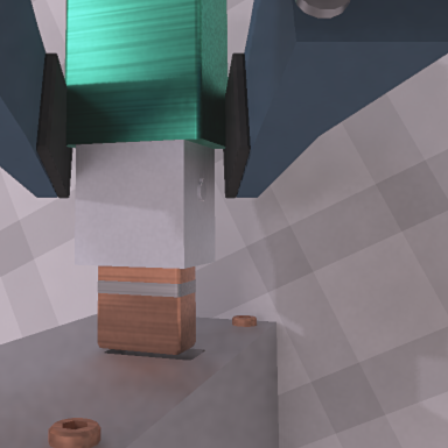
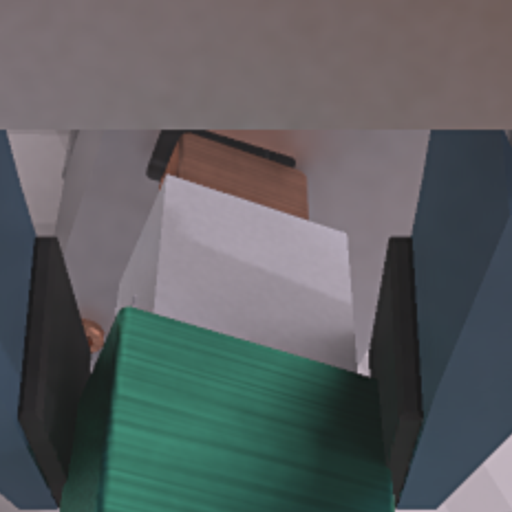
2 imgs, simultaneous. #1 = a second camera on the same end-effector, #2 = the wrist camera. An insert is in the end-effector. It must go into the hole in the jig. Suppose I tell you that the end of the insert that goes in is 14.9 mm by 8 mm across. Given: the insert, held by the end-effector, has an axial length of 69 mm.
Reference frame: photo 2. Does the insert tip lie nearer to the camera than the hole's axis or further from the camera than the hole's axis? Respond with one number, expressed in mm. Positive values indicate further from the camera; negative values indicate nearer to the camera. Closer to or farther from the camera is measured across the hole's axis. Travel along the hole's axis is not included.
+0.9
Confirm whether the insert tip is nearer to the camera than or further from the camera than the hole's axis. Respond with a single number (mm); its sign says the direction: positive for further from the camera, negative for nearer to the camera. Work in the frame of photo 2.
+0.9
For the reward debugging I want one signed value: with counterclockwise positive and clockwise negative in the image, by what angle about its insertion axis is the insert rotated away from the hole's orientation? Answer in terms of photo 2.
-2°
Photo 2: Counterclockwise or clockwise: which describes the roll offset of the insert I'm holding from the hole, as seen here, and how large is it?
Clockwise, 2°.
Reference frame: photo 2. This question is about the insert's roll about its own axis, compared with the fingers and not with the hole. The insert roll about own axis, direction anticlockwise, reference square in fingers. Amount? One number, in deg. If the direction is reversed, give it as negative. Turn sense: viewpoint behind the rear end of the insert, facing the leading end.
-22
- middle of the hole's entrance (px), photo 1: (155, 351)
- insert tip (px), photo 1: (146, 346)
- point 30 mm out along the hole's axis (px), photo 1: (155, 169)
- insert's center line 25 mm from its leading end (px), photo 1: (147, 196)
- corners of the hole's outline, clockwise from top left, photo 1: (102, 353), (123, 343), (206, 349), (191, 360)
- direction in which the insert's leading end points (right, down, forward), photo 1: [0.00, 0.99, -0.12]
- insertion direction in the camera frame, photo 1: [0.00, 0.99, -0.12]
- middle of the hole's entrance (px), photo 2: (220, 168)
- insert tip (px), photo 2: (233, 178)
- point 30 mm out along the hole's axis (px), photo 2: (212, 360)
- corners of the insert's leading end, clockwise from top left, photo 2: (184, 131), (305, 172), (278, 222), (161, 184)
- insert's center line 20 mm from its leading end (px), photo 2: (229, 300)
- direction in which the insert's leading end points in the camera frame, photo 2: [0.00, -0.74, 0.68]
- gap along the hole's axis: 0.5 mm
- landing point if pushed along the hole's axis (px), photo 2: (233, 175)
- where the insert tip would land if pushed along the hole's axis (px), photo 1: (146, 350)
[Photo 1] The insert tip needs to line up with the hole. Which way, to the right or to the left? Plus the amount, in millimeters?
1.4 mm right
